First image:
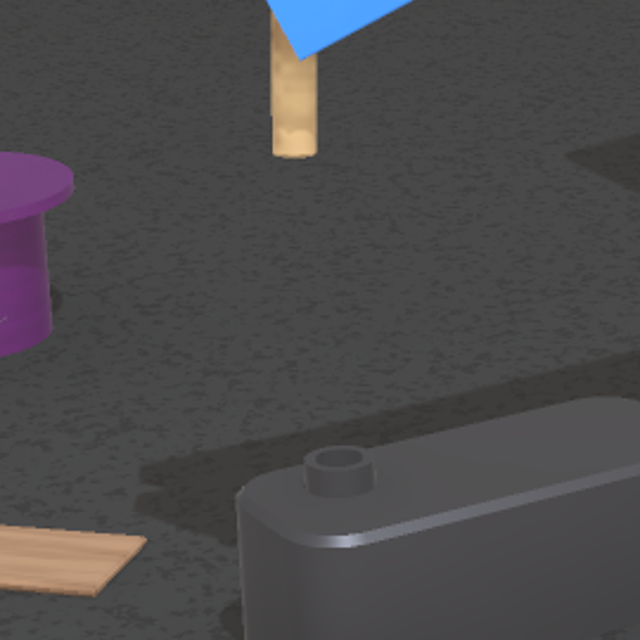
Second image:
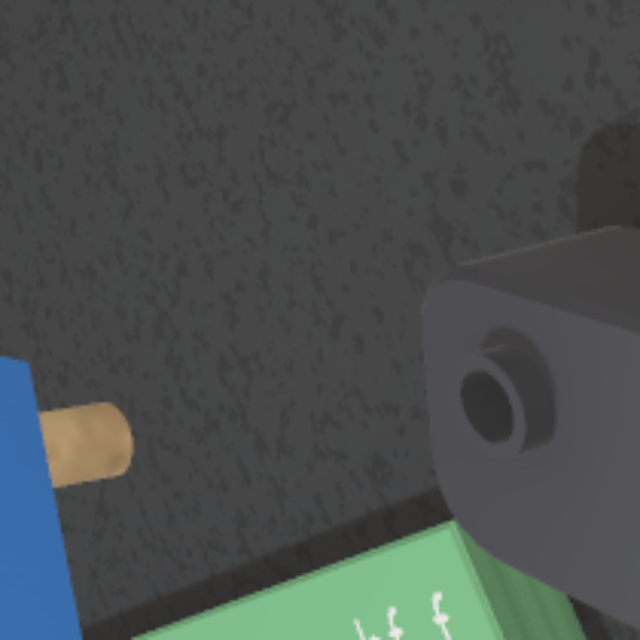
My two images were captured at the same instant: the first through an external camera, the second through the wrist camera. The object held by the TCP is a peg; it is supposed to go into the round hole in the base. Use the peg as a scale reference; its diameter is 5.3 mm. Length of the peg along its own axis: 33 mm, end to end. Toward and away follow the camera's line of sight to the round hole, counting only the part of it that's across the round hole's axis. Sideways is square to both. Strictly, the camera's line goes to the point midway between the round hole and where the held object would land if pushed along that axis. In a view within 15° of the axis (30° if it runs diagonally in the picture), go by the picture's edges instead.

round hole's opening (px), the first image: [339, 458]
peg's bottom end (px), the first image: [294, 155]
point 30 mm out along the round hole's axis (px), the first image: [327, 221]
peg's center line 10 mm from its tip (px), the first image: [293, 71]
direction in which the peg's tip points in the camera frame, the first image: [-0.01, 0.99, 0.17]
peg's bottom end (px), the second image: [113, 438]
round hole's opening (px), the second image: [486, 406]
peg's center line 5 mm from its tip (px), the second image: [62, 447]
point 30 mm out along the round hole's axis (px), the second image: [202, 491]
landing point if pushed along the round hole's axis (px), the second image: [470, 339]
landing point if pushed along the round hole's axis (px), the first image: [310, 447]
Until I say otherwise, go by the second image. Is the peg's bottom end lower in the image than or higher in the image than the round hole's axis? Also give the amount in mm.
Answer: 5.4 mm higher
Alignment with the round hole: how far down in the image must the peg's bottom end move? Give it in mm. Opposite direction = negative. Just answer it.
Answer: 5.4
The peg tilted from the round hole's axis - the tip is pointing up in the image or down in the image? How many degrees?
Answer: 4° down
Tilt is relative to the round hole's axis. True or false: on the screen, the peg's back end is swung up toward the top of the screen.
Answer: True
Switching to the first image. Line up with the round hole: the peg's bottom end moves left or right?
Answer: right
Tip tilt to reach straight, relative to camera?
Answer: 9° away from the camera.
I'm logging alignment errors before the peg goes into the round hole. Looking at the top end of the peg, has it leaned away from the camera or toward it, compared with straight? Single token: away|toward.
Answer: away
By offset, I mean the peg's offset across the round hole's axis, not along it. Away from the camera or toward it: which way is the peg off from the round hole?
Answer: away
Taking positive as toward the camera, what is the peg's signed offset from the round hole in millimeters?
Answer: -4.3 mm
